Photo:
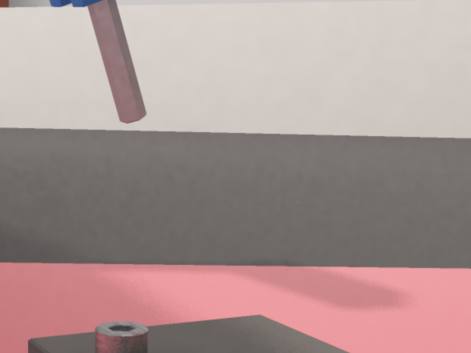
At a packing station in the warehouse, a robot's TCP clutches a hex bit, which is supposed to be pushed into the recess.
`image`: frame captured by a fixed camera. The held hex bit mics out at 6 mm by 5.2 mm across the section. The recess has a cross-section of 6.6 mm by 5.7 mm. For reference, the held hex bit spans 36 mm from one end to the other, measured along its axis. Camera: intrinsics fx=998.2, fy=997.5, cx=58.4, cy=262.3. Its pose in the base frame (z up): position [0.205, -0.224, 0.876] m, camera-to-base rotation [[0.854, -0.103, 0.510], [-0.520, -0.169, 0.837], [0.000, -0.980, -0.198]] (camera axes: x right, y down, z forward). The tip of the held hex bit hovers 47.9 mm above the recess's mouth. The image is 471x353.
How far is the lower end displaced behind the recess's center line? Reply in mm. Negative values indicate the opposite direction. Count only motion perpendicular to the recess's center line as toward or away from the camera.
-4.6
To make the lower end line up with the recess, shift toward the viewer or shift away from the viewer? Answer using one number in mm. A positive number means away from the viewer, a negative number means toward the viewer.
4.6
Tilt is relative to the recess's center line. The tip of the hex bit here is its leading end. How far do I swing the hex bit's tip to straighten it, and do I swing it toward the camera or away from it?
12°, toward the camera
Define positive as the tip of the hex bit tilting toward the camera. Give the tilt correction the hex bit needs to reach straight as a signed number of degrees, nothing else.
12
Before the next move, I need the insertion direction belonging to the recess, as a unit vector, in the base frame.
[0.00, 0.00, -1.00]
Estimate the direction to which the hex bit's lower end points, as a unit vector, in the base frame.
[0.34, 0.00, -0.94]
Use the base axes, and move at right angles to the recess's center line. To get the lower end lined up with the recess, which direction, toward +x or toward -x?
+x
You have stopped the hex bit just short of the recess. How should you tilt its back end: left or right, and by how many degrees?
Right, 16°
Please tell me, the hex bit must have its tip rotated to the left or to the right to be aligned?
To the left.
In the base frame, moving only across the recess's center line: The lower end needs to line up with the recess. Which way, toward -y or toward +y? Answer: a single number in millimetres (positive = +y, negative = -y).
4.9
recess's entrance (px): (121, 327)
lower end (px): (133, 119)
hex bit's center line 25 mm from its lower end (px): (102, 6)
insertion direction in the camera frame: [0.00, 0.98, 0.20]
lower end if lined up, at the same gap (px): (124, 118)
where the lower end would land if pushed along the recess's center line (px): (130, 332)
